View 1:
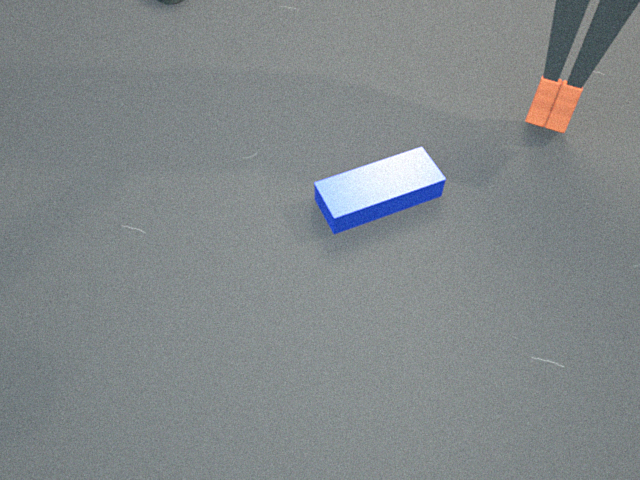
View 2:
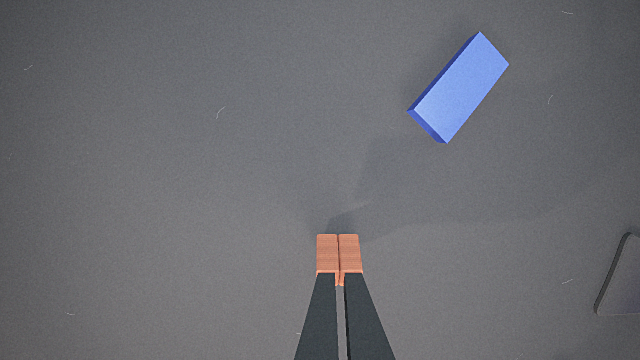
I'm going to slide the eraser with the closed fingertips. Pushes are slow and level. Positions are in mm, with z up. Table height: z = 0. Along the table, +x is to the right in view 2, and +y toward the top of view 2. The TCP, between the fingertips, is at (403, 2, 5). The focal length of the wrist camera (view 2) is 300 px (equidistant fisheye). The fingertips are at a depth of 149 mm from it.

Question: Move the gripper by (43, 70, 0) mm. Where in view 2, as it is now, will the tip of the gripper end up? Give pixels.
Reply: (424, 103)

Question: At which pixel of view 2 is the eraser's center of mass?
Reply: (460, 86)

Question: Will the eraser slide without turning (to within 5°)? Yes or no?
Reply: No

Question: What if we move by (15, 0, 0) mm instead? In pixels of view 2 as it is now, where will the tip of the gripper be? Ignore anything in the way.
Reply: (365, 241)

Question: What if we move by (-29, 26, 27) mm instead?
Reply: (268, 204)
